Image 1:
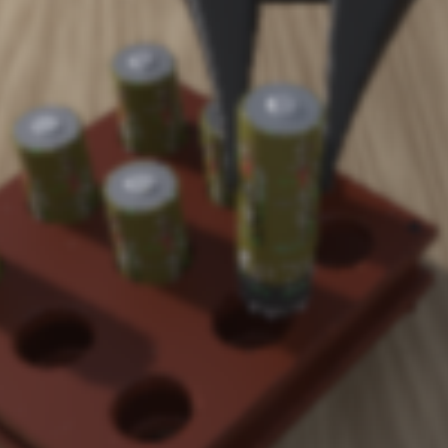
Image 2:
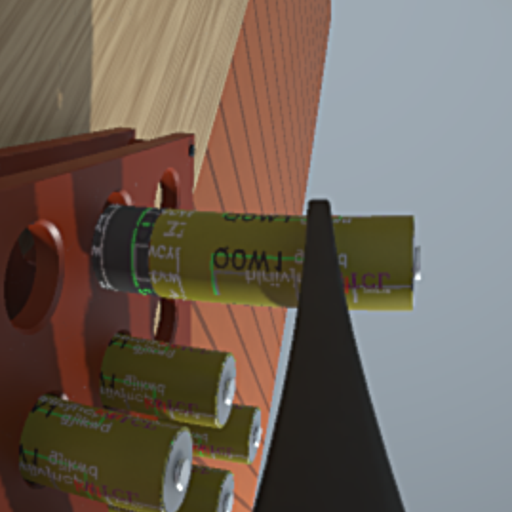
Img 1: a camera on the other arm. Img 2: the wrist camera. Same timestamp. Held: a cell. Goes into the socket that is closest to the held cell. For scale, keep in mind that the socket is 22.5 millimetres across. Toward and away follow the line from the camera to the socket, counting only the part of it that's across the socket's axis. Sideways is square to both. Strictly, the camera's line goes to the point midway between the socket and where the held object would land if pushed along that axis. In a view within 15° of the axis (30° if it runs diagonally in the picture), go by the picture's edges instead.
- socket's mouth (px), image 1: (251, 318)
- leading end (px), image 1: (275, 289)
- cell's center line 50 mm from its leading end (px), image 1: (280, 165)
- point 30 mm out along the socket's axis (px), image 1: (244, 249)
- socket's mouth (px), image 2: (116, 234)
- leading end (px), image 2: (111, 246)
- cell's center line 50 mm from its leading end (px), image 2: (321, 262)
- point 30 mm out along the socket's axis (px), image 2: (230, 249)
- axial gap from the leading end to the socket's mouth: 4 mm
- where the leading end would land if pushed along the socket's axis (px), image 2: (98, 244)
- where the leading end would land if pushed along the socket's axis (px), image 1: (276, 297)
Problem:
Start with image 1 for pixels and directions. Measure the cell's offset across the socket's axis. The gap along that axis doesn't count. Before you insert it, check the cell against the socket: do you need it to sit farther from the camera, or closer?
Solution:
Closer
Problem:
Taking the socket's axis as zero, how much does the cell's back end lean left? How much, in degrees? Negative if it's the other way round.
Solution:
-4.3
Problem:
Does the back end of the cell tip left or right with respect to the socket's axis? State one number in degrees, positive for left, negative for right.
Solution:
-4.3
